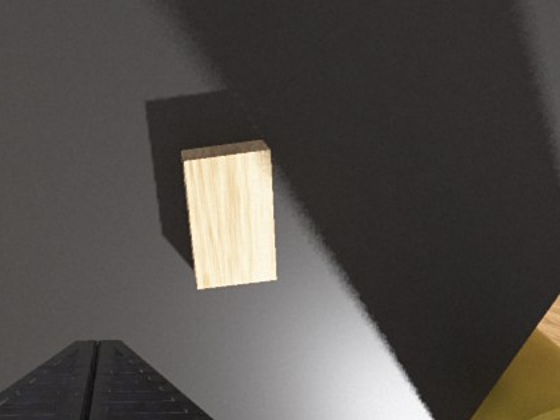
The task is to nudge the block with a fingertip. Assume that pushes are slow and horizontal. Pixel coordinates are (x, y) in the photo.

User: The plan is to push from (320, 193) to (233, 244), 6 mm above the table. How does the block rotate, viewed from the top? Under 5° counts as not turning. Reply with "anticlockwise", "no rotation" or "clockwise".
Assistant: clockwise
